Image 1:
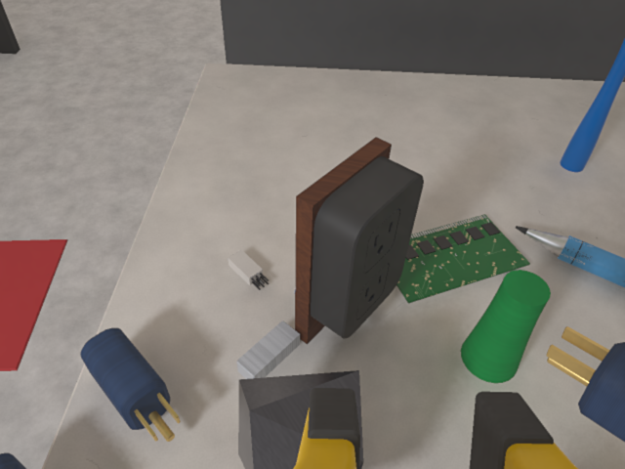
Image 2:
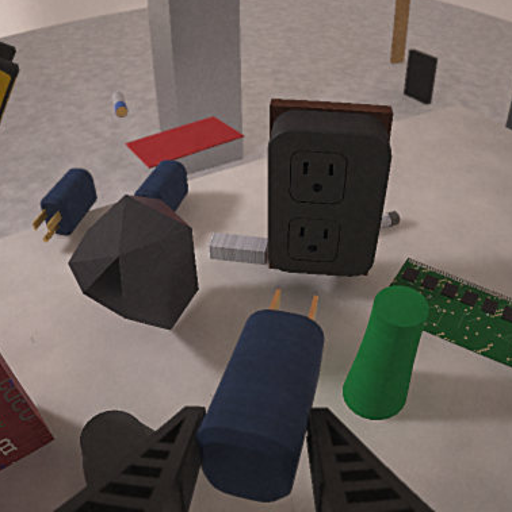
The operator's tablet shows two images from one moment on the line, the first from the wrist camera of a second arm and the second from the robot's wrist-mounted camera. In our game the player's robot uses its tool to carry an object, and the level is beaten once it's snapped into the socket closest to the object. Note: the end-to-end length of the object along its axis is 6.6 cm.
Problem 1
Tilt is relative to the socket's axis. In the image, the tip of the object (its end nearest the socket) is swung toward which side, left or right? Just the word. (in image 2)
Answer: right
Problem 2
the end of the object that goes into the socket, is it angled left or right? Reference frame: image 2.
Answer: right
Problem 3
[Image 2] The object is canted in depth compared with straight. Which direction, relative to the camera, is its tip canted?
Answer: Away from the camera
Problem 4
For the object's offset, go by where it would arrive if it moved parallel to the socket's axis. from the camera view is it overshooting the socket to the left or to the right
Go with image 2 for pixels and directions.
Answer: to the left
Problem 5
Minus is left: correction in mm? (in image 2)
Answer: 4.5 mm
